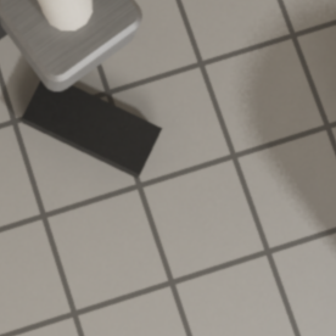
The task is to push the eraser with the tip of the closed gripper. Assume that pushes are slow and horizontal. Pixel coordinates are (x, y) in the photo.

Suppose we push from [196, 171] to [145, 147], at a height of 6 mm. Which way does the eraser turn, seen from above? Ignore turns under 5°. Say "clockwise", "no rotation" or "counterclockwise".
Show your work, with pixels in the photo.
In the photo, it goes mostly left.
The center of mass is at [91, 125].
The push's line passes through the center of mass.
Pushing left, through the center of mass, slides it with almost no turn.
Answer: no rotation
